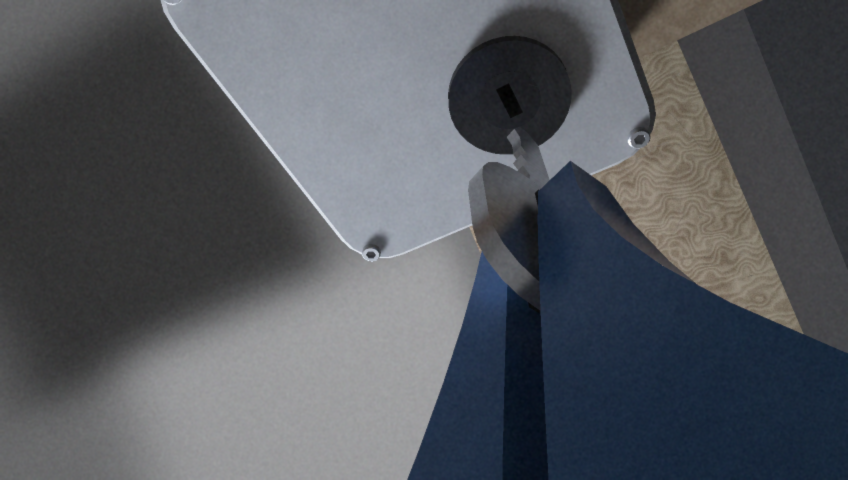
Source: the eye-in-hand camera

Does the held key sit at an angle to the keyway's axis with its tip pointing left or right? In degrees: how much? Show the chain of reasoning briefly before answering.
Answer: Tip at (519, 133)
10 mm back along its center line: (527, 159)
If it were straight, that would be at (525, 160)
The difference has a component of 2.1 px right
At about 5.84 px/mm, that's 2.1 / 5.84 = 0.4 mm
Its rear end leans asin(0.4 / 10) = 2° that way, so its tip points left
Answer: Left, 2 degrees

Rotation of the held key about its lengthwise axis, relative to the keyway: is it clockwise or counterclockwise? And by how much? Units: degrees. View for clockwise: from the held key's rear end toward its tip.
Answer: Counterclockwise, 25 degrees

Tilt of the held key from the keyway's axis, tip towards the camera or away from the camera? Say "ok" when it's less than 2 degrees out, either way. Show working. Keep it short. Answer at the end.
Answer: Tip at (519, 133)
10 mm back along its center line: (527, 159)
If it were straight, that would be at (525, 160)
The difference has a component of 0.3 px towards the camera
At about 4.95 px/mm, that's 0.3 / 4.95 = 0.1 mm
Its rear end leans asin(0.1 / 10) = 1° that way, so its tip points away from the camera
Answer: ok

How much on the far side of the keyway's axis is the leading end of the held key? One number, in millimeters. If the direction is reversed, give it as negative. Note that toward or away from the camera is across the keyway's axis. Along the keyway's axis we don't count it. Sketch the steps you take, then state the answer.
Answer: Tip at (519, 133), keyway at (509, 101)
Gap along the axis ≈ 11.4 mm
Pushed straight in, it lands at (513, 106)
Its miss has a component of 6.7 px away from the camera
Scale that way ≈ 4.54 px/mm
Offset = 6.7 / 4.54 = 1.5 mm
Answer: 1.5

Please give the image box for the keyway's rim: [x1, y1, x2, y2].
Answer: [495, 83, 523, 118]

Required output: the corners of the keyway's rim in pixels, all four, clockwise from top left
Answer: (495, 89), (508, 83), (523, 112), (510, 118)
